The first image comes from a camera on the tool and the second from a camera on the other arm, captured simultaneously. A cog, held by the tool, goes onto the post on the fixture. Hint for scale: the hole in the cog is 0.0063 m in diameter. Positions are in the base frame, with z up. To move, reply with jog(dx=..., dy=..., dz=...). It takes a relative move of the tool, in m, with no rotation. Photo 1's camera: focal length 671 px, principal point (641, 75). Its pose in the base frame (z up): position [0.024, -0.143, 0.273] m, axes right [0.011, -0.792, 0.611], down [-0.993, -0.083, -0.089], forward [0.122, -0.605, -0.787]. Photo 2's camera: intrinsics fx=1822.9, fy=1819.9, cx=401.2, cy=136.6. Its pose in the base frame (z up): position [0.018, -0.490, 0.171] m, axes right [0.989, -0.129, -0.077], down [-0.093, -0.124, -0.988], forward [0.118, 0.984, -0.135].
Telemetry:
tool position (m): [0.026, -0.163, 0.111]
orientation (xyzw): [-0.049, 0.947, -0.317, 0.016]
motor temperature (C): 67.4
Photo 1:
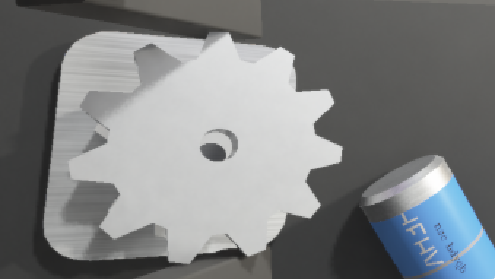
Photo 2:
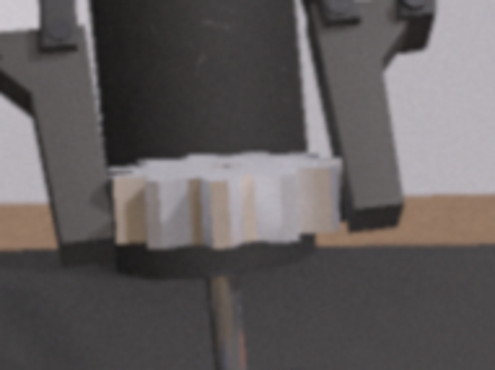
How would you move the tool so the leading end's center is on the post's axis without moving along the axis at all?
jog(dx=-0.002, dy=0.000, dz=0.000)
